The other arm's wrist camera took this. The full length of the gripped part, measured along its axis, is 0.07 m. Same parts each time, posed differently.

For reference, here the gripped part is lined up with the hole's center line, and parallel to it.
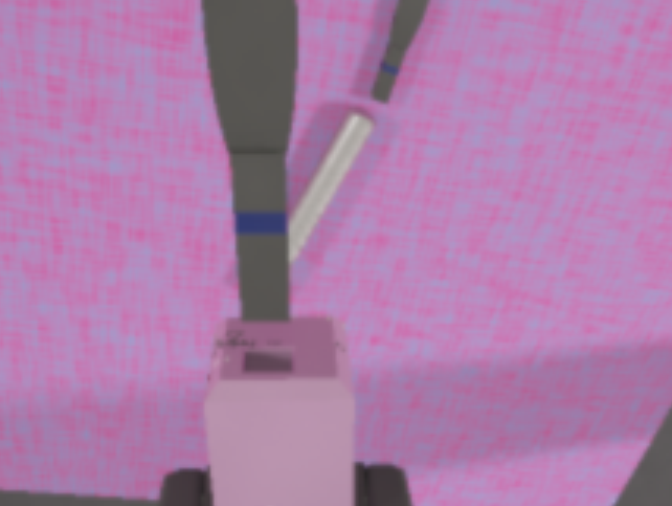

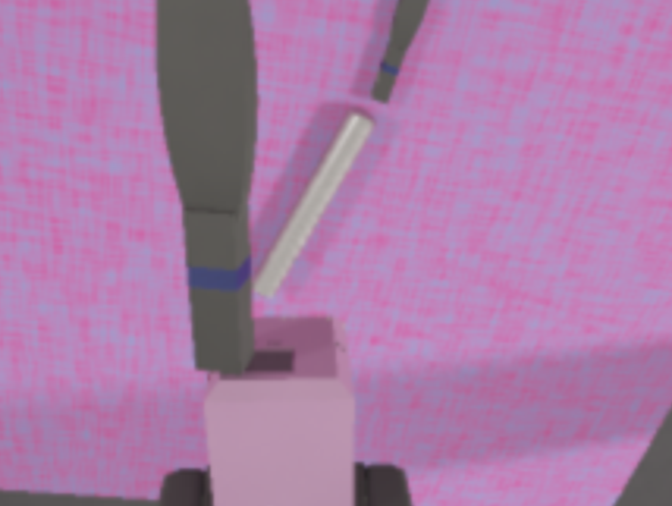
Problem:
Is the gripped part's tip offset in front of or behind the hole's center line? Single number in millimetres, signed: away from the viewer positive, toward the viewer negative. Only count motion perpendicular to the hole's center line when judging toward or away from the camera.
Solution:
-0.8
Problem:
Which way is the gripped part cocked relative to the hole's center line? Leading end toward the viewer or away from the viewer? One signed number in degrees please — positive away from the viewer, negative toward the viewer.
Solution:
-2
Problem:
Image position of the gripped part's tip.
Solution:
(225, 363)
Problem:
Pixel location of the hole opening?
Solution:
(269, 359)
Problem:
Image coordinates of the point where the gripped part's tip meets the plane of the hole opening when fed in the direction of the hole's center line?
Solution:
(225, 365)
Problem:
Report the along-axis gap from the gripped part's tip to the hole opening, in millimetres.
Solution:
0.3

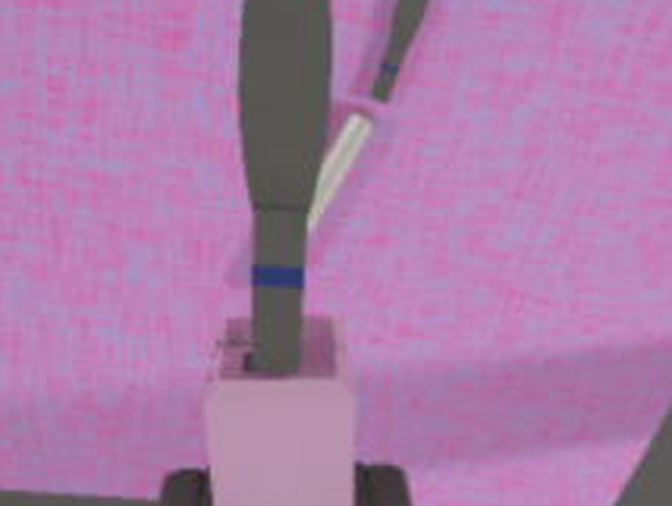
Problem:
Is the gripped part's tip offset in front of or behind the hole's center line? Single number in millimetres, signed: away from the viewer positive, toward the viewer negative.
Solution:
-2.6
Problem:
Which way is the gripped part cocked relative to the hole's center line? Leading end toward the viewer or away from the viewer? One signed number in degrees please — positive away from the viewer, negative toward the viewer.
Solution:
0
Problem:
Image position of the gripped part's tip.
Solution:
(276, 360)
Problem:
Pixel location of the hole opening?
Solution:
(269, 359)
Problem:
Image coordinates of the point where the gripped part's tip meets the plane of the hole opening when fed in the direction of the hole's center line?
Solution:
(276, 369)
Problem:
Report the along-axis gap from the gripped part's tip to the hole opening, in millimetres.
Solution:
1.2

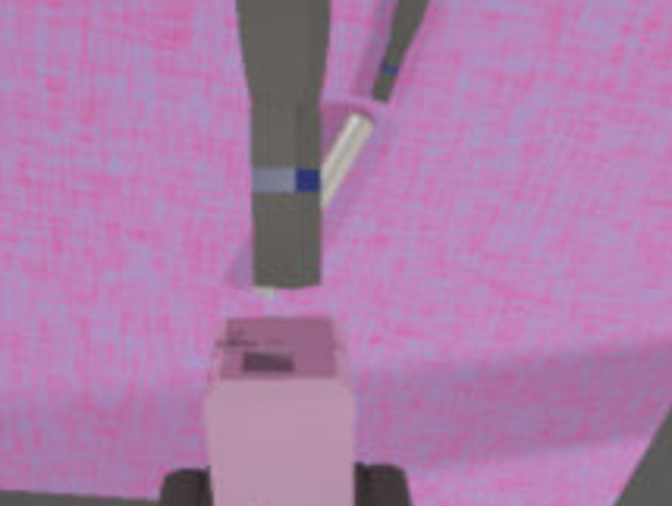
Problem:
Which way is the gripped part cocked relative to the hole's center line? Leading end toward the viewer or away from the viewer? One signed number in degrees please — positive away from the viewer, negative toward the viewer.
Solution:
-17
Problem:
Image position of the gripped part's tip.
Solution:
(288, 286)
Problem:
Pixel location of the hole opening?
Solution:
(269, 359)
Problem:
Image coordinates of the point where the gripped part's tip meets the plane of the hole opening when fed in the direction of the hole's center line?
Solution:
(291, 359)
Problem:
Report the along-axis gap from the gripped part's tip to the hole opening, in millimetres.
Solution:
9.9

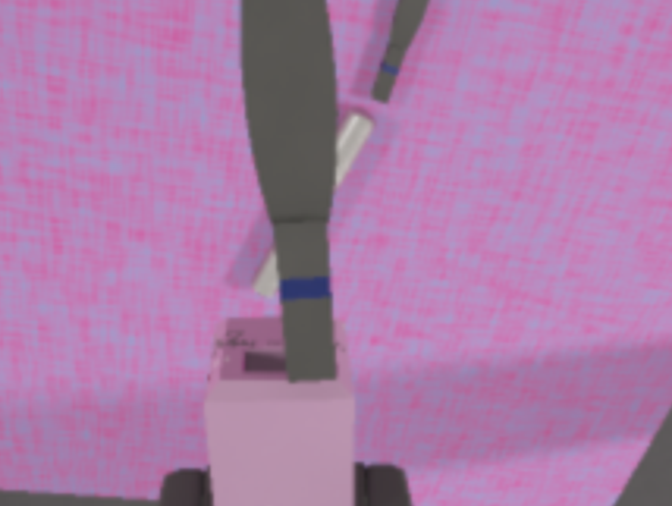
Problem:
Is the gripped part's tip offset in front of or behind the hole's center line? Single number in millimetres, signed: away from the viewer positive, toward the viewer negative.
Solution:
-3.8
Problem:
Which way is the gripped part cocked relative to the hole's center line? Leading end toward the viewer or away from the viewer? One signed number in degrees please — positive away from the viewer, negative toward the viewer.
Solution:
0
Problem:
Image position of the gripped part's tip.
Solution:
(311, 370)
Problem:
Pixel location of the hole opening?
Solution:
(269, 359)
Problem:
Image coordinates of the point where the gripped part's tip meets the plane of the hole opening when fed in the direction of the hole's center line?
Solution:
(312, 372)
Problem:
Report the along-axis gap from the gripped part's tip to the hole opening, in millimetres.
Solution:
0.3

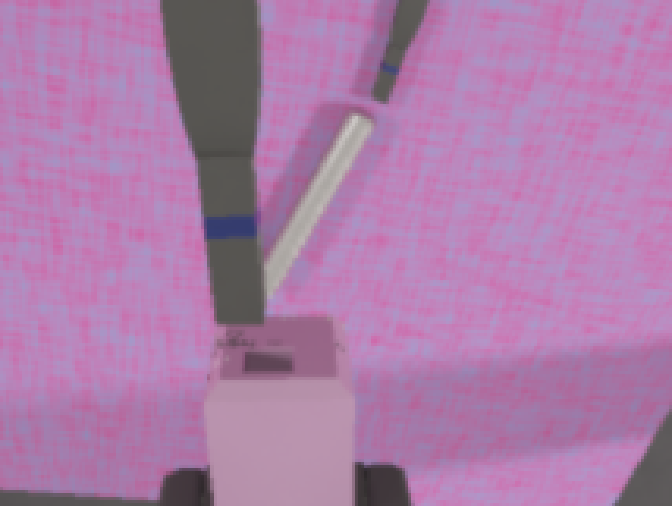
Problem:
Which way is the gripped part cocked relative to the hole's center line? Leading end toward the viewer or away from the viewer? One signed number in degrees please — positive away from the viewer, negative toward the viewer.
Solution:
0
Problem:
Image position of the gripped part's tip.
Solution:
(241, 315)
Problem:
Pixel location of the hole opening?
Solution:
(269, 359)
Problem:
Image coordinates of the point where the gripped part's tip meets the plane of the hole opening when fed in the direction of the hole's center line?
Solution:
(244, 360)
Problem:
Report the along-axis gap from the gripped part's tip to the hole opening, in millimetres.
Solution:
6.2

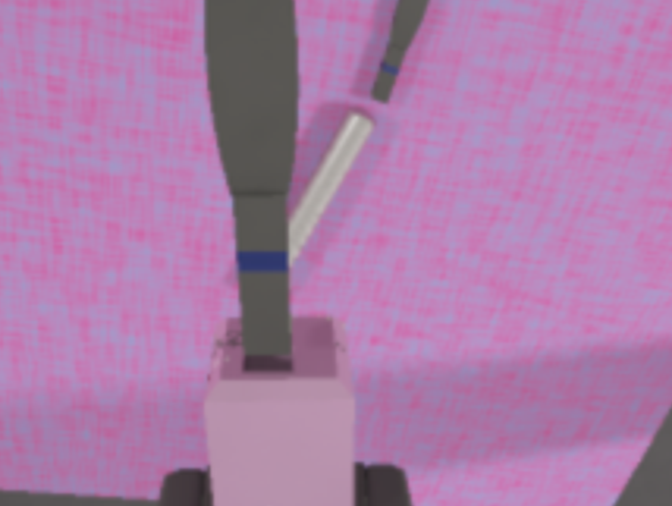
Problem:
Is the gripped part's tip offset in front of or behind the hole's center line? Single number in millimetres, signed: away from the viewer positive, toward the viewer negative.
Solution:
0.0
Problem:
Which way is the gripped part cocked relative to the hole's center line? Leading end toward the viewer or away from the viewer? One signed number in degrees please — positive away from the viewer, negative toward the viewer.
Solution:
0
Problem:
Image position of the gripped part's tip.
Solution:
(268, 344)
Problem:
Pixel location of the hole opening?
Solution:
(269, 359)
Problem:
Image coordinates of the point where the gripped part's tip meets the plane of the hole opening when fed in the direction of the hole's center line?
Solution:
(268, 360)
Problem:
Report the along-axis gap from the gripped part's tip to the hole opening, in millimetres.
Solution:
2.1

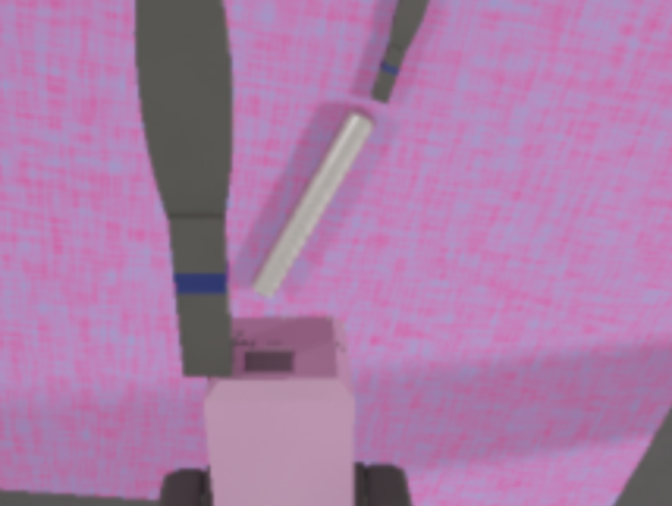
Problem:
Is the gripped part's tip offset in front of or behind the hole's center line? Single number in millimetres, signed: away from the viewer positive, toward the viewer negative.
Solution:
-1.1
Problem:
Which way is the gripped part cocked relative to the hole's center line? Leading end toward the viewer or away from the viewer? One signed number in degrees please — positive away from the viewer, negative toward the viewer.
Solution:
0
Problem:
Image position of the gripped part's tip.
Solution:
(209, 365)
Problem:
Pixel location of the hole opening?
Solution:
(269, 359)
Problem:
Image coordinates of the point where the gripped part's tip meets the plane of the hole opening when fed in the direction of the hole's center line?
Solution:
(209, 367)
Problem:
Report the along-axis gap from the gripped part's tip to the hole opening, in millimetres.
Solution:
0.2
